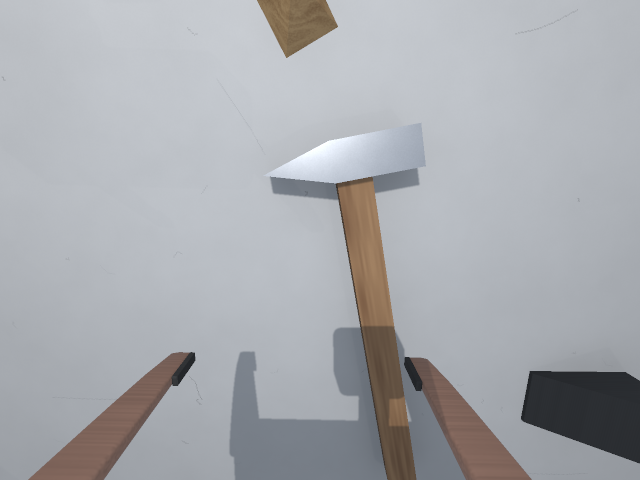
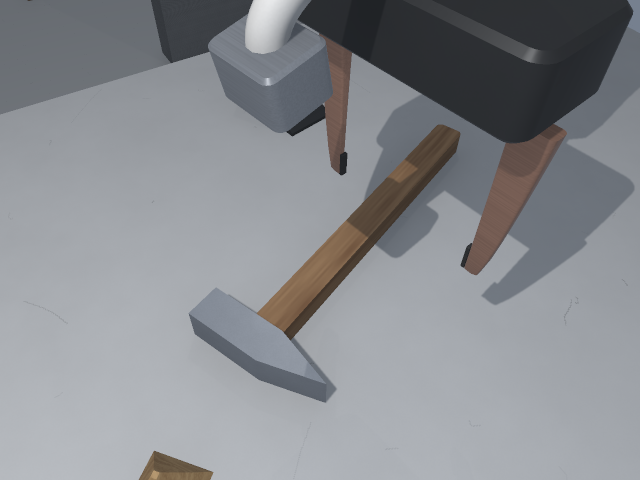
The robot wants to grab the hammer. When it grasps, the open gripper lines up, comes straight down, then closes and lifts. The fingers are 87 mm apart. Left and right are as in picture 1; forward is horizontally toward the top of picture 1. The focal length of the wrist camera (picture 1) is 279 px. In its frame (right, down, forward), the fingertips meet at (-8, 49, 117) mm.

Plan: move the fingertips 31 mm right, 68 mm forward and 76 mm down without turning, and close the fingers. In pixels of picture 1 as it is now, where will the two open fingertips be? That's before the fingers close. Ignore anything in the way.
(286, 187) and (423, 191)

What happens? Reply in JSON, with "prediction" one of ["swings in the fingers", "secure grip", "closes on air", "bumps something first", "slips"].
{"prediction": "secure grip"}
